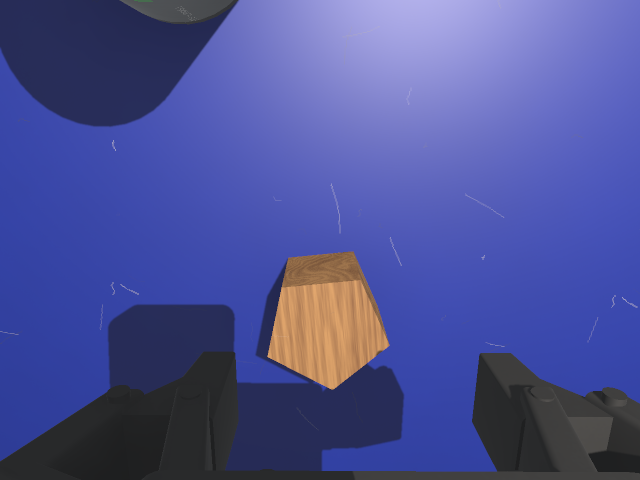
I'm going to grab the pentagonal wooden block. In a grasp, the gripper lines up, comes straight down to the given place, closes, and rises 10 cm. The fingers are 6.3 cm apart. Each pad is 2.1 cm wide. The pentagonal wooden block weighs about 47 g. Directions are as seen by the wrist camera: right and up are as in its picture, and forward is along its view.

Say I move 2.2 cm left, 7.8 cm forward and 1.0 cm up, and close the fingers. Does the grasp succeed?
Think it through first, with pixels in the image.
Open fingertips: [220, 306] and [364, 307]
Their height above the table: 3.6 cm
Way in: a finger hits the pentagonal wooden block at [383, 334].
Answer: No.

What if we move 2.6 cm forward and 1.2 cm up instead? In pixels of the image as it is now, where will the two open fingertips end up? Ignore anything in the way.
[251, 323] and [447, 325]

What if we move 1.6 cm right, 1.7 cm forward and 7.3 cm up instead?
[298, 125] and [507, 126]

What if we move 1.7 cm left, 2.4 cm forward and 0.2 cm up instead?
[196, 355] and [395, 356]
